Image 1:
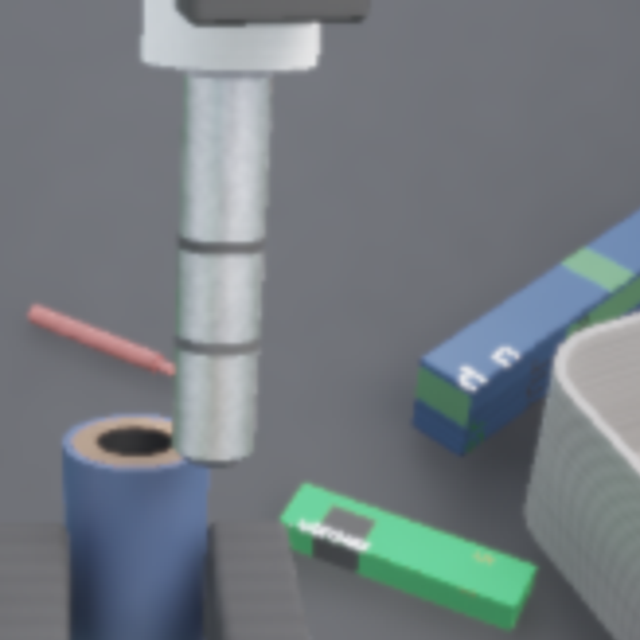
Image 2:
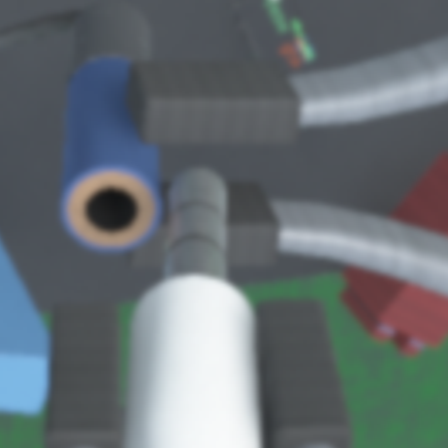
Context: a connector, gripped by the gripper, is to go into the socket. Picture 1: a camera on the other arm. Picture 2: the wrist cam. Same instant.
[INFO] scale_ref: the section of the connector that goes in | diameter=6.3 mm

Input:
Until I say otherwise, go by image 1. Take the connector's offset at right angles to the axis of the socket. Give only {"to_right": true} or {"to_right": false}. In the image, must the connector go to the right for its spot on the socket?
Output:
{"to_right": false}
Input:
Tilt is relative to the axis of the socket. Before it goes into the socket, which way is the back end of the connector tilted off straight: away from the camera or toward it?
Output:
The back end is tilted 4.3° away from the camera.
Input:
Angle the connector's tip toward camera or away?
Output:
away
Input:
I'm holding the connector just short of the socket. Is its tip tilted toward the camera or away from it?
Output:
Toward the camera.
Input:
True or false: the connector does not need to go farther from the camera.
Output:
False
